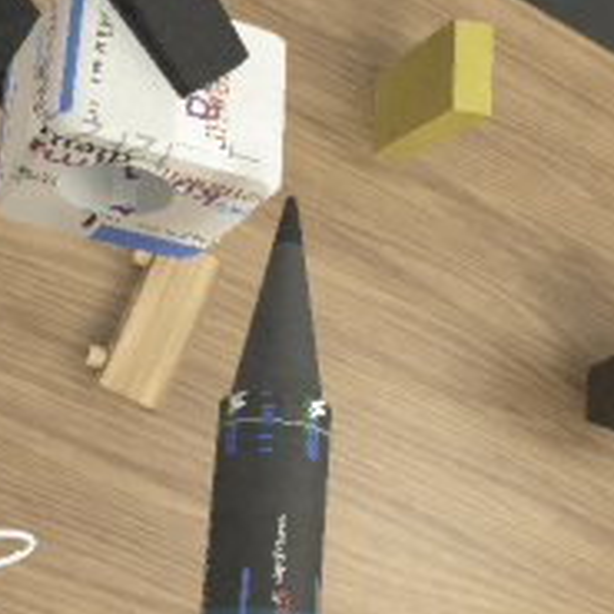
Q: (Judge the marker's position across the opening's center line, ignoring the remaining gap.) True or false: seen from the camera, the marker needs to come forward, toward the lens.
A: False
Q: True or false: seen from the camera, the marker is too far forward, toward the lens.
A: True
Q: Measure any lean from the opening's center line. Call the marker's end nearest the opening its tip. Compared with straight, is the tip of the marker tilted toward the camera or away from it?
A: The tip is tilted 2.1° toward the camera.
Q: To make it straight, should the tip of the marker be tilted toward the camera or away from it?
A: The tip should be tilted 2.1° away from the camera.
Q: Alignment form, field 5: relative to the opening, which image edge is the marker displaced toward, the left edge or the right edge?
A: Right edge
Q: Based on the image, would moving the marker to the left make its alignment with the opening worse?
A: No
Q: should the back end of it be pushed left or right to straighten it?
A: right
